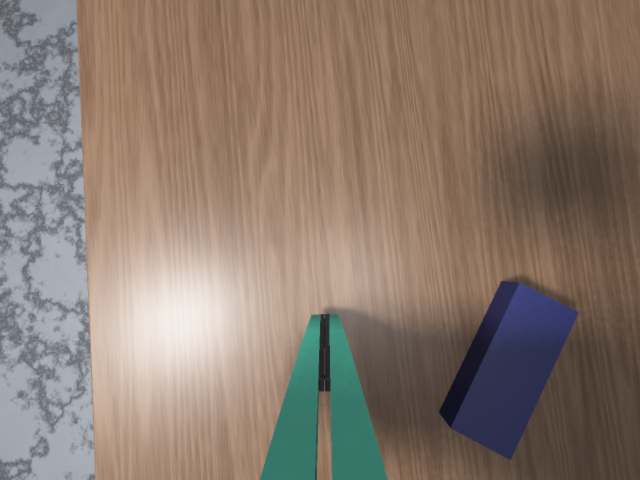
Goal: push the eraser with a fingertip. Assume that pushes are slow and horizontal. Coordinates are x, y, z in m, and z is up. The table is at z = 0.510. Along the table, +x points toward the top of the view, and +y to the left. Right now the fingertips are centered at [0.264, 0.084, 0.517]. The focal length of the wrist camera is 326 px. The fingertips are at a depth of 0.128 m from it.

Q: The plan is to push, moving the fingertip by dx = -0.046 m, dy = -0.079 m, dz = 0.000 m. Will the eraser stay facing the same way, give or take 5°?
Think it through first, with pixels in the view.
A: The push goes from [325, 318] to [535, 443].
In the view, it goes mostly right.
The center of mass is at [505, 364].
The push's line passes below the center of mass.
Pushing right, below the center of mass, turns it counterclockwise.
Answer: No
